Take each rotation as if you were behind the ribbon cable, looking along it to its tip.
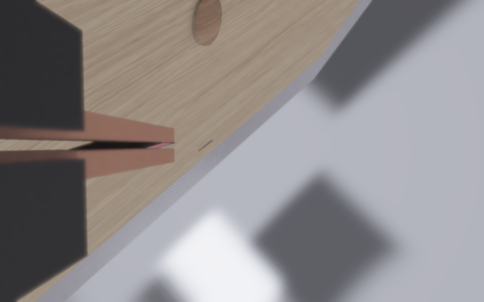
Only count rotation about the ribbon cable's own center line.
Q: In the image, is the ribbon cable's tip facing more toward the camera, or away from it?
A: Away
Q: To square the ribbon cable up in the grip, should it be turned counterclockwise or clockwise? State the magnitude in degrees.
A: Clockwise, 15°
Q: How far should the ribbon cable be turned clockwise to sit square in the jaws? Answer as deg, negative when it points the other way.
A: 15
